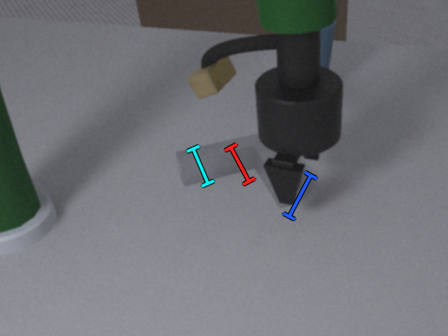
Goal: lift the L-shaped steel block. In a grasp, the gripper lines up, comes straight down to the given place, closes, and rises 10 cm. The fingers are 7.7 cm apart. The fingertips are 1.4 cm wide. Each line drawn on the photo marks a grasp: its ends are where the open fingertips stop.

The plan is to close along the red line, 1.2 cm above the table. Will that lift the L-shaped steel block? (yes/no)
yes
